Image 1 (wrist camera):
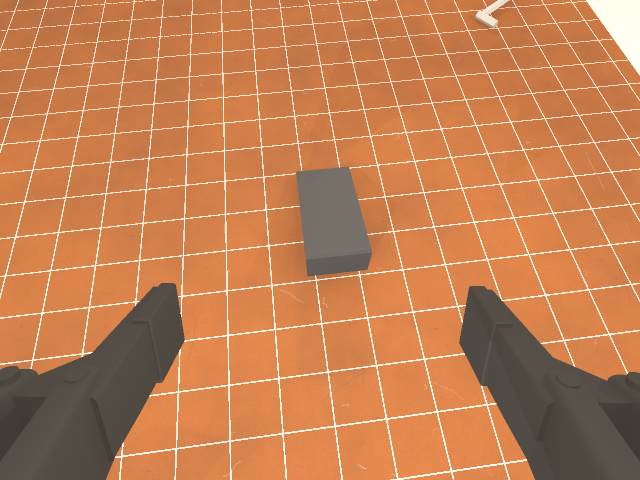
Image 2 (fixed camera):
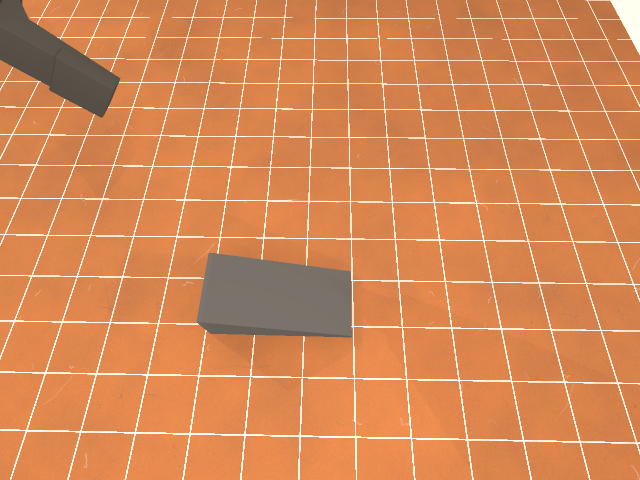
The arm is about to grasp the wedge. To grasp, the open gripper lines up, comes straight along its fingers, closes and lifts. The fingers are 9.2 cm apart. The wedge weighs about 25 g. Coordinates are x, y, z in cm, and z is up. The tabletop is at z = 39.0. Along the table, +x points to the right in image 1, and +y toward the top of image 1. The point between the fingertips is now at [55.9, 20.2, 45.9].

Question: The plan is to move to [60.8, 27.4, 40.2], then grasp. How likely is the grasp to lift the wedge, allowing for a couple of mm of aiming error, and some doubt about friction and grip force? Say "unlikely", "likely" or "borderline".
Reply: unlikely

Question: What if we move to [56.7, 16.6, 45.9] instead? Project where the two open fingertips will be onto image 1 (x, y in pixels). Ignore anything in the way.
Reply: [190, 437] and [515, 440]

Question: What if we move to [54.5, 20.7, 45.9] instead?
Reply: [142, 299] and [420, 301]

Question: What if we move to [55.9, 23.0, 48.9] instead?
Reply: [163, 187] and [481, 189]
